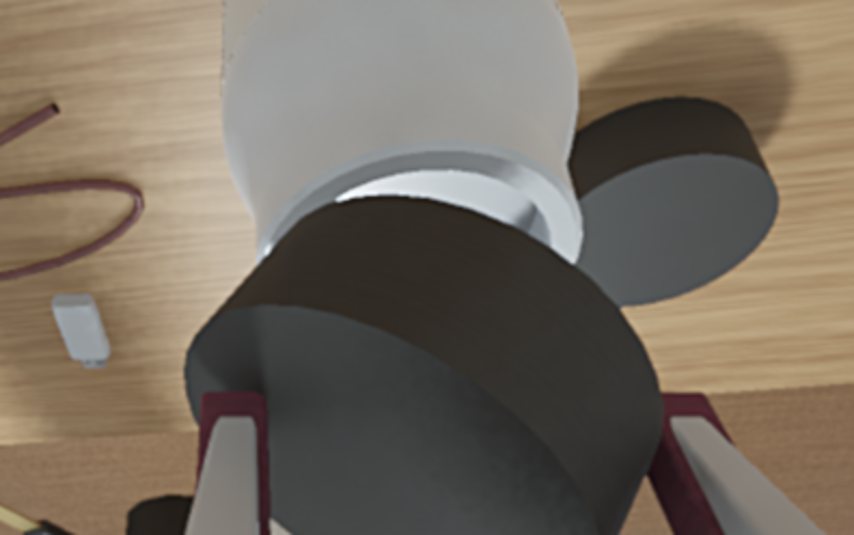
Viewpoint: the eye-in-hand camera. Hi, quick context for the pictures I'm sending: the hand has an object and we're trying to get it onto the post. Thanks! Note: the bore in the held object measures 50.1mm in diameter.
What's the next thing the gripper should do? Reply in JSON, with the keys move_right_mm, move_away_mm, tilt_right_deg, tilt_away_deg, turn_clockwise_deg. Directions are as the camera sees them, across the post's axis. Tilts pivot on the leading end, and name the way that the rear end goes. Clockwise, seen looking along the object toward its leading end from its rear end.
{"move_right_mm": -1.6, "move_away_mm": 6.1, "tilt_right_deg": 31, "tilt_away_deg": 12, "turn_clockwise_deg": 0}

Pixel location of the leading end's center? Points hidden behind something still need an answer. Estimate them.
(441, 369)

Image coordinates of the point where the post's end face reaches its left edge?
(267, 297)

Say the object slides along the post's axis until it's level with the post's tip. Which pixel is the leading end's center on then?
(422, 242)

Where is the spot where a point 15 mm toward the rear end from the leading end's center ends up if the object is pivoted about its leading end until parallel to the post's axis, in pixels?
(457, 471)

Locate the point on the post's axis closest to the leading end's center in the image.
(433, 395)
